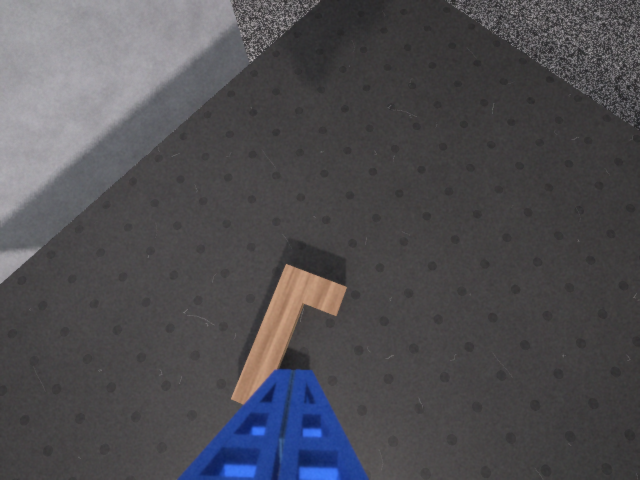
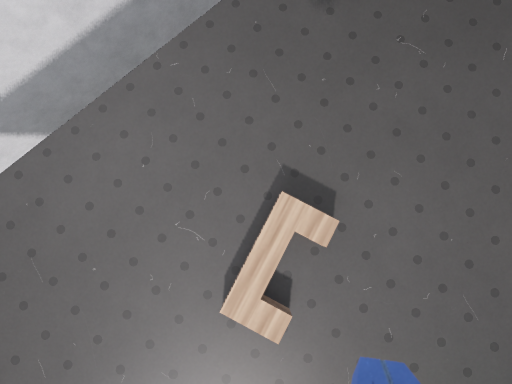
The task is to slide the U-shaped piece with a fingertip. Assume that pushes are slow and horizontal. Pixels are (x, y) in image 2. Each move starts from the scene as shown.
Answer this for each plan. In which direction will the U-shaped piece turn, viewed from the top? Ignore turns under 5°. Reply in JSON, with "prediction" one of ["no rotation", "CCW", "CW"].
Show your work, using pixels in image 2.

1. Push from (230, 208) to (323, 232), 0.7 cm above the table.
Center of mass: (273, 261)
Looking along the push, its line passes 2.9 cm left of the center of mass.
Pushing on the left turns it clockwise.
Answer: {"prediction": "CW"}

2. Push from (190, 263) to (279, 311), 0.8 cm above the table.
Center of mass: (273, 261)
Looking along the push, its line passes 3.0 cm right of the center of mass.
Pushing on the right turns it counterclockwise.
Answer: {"prediction": "CCW"}
